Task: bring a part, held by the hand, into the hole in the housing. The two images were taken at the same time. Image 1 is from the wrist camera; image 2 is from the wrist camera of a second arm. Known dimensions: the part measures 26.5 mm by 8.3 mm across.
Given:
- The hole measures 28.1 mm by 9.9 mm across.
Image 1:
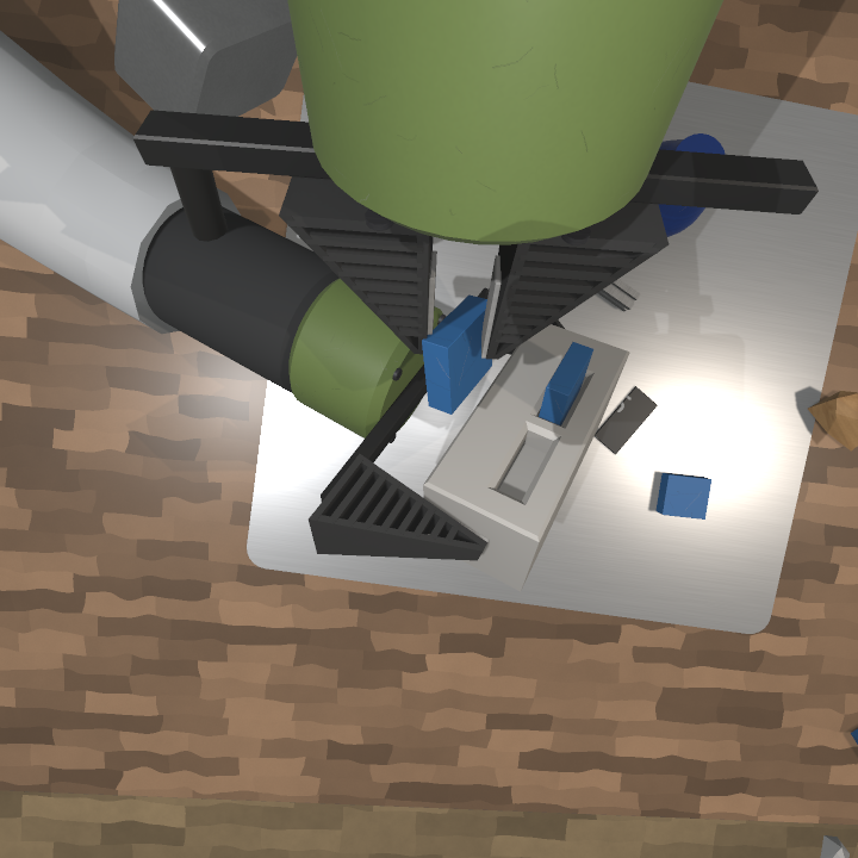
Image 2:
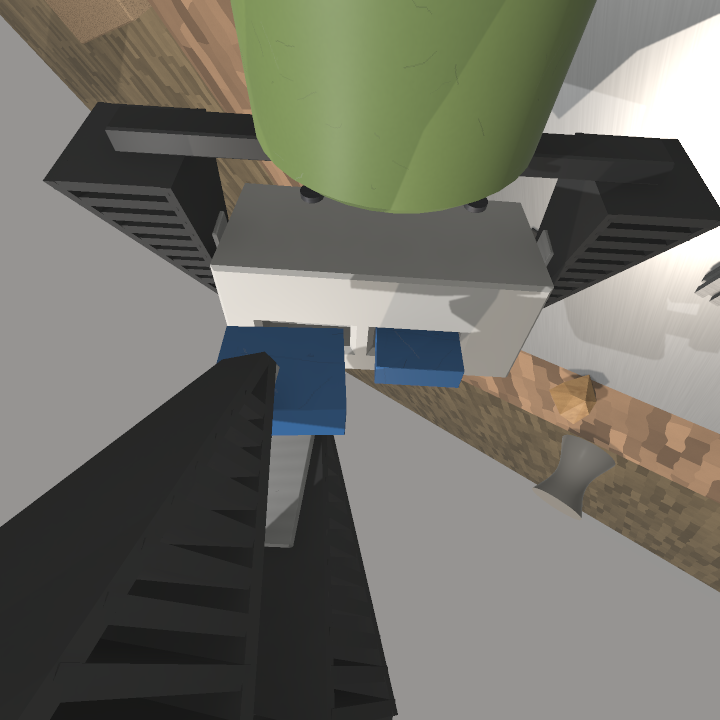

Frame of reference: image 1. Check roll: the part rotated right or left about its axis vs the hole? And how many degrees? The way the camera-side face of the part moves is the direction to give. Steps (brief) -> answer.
Across its leading end, its midline runs from [450, 382] to [472, 389]
Matched to the hole, that would run from [450, 382] to [473, 389]
So it's rolled about 1° left
Answer: Left, 1°
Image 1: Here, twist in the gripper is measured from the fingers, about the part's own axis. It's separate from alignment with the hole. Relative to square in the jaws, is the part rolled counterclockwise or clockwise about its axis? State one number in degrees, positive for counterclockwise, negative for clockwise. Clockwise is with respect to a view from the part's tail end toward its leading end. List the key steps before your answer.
Across its leading end, its midline runs from [450, 382] to [472, 389]
Square in the fingers, that would run from [448, 386] to [474, 385]
So it's rolled about 29° clockwise
Answer: -29
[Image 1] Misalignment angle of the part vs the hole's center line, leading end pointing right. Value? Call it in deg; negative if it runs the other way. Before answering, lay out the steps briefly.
Leading end at [461, 385]
20 mm back along its center line: [459, 333]
If it were straight, that would be at [463, 339]
The difference has a component of 5.4 px left
At about 3.45 px/mm, that's 5.4 / 3.45 = 1.6 mm
Its tail end leans asin(1.6 / 20) = 5° that way, so its leading end points right
Answer: +5
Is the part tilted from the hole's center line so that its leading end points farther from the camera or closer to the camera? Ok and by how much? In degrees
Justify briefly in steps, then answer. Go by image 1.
If it were straight, the part would be seen about 42° from end-on
It's seen about 50° from end-on
Its tail end leans 50 - 42 = 8° farther from the camera, so its leading end points closer to the camera
Answer: Closer, 8°
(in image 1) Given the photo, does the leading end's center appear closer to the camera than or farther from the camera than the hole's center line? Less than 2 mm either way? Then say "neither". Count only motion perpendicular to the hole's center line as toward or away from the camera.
Farther
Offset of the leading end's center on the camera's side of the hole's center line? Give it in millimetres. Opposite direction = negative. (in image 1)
-8.3
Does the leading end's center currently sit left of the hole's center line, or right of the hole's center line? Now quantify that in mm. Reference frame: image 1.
Left, 24.4 mm
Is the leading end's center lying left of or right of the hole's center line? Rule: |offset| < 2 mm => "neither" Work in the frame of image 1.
Left
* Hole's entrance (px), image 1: [525, 460]
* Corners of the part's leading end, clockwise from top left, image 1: [470, 359], [492, 366], [451, 415], [428, 406]
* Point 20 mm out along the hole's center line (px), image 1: [534, 425]
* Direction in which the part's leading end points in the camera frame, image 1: [0.06, 0.70, 0.71]
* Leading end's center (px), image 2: [286, 340]
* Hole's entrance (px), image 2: [306, 338]
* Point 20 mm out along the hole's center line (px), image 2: [298, 388]
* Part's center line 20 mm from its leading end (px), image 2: [279, 404]
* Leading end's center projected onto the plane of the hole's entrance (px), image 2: [300, 274]
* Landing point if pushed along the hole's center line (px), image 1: [459, 431]
